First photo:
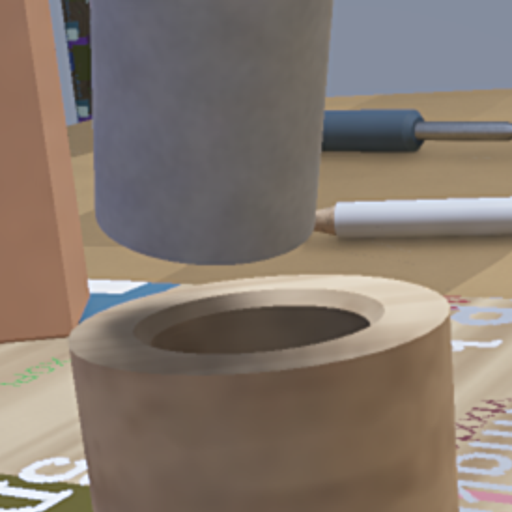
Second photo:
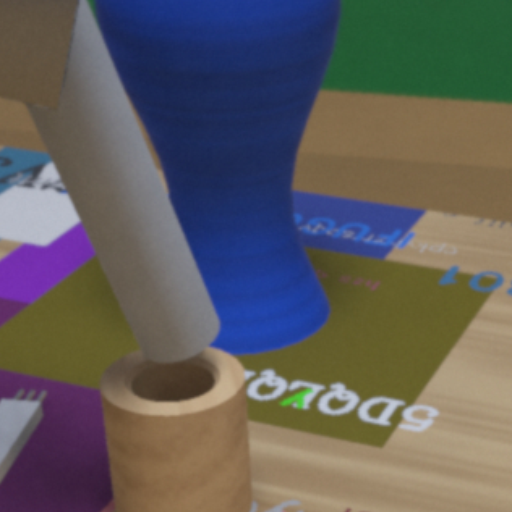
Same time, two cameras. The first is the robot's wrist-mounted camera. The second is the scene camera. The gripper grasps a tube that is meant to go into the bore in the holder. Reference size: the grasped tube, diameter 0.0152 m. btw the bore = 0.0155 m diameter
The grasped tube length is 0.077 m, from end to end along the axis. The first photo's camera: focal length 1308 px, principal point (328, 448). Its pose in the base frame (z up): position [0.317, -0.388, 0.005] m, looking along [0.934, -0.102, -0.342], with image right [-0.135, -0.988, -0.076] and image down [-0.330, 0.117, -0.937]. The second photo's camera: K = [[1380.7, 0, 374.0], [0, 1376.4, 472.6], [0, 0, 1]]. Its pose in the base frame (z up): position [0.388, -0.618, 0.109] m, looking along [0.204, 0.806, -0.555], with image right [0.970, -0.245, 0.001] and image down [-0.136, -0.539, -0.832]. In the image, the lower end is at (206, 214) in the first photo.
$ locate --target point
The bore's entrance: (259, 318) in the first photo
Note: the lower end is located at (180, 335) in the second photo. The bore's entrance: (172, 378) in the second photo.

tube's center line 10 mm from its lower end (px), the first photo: (210, 73)
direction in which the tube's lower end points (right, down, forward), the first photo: [-0.08, 0.82, 0.57]
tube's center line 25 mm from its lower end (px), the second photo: (131, 224)
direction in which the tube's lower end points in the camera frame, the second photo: [0.24, 0.69, 0.68]
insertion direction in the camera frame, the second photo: [0.00, 0.83, 0.56]
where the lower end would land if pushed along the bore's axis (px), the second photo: (183, 369)
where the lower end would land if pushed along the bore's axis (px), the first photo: (216, 314)
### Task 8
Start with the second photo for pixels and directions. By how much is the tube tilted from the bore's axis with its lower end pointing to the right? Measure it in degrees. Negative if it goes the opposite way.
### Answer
15
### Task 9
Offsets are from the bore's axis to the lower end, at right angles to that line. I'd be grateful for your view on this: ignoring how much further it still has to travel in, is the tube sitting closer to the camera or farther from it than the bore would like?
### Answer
farther
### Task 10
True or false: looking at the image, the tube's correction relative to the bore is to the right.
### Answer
False
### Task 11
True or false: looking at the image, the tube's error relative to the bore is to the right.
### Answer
True
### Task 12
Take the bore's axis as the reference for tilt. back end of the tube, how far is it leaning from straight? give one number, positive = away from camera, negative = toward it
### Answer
-8°
